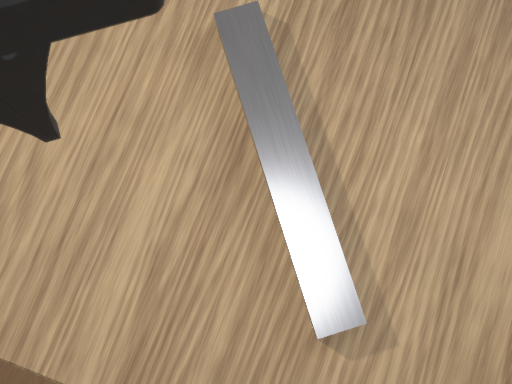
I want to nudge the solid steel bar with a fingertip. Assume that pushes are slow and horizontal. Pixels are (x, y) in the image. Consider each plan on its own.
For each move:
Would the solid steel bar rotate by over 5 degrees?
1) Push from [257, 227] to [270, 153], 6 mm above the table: No
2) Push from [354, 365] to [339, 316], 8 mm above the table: No
